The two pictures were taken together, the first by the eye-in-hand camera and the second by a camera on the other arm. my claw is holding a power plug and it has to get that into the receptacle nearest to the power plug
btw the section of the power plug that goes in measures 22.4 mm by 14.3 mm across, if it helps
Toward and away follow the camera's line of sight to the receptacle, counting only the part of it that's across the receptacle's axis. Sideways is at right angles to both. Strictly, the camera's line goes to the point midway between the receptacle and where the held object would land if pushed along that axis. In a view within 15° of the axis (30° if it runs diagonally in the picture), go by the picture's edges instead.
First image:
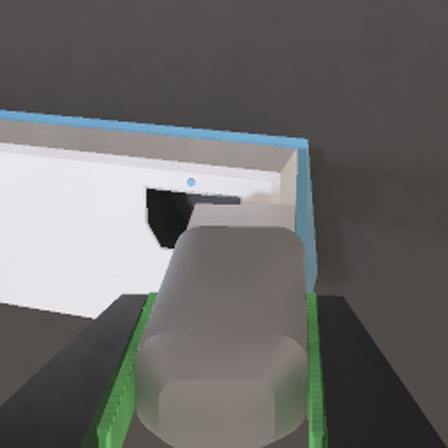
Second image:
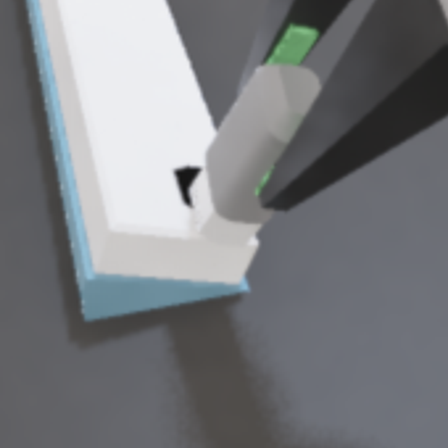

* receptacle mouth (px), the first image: [192, 222]
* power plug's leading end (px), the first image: [245, 233]
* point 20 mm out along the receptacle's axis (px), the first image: [154, 265]
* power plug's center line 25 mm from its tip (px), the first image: [235, 295]
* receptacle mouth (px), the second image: [200, 189]
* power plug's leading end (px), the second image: [216, 213]
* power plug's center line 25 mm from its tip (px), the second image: [251, 162]
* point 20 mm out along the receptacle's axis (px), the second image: [222, 138]
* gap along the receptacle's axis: 2.8 mm
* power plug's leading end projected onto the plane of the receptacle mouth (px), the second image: [212, 220]
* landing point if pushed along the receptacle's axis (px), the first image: [248, 227]
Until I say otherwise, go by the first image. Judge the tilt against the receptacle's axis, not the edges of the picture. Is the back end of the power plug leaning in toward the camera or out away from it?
toward
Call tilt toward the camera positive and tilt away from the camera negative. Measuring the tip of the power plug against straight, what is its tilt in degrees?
-8.4°
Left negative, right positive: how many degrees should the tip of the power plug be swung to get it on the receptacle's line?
10.9°
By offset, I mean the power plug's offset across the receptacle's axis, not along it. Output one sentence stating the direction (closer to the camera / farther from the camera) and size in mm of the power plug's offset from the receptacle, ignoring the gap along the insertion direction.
The power plug is 8.5 mm closer to the camera.
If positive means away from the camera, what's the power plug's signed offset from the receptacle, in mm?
-8.5 mm
